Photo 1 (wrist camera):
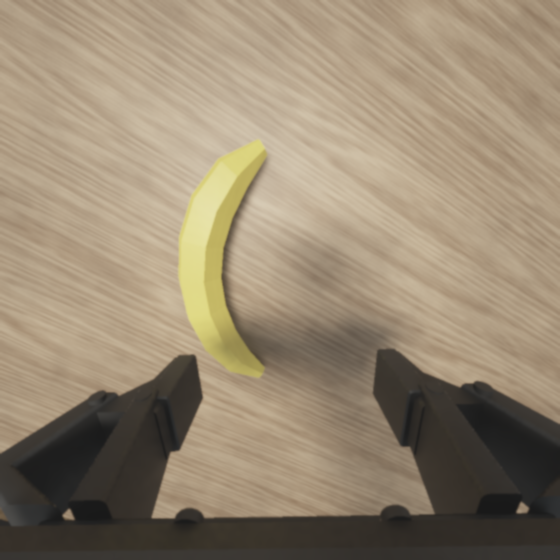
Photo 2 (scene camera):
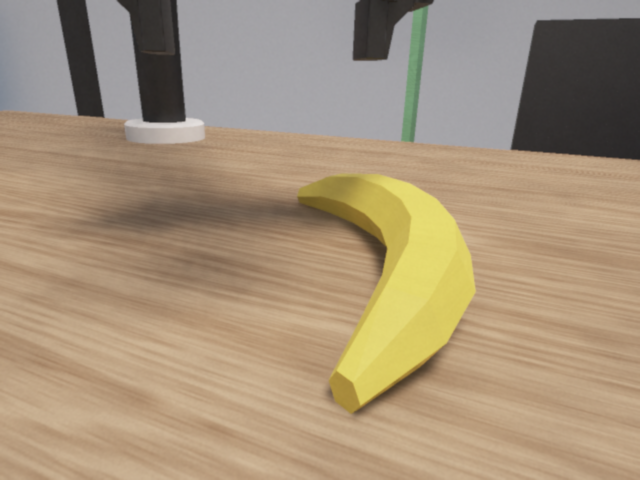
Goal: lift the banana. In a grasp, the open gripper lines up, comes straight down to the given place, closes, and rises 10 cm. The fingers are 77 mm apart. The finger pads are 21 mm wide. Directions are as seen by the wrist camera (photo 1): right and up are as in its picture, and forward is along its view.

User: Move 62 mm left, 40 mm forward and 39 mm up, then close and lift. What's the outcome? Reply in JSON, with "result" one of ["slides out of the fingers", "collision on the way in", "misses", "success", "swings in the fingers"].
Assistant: {"result": "misses"}
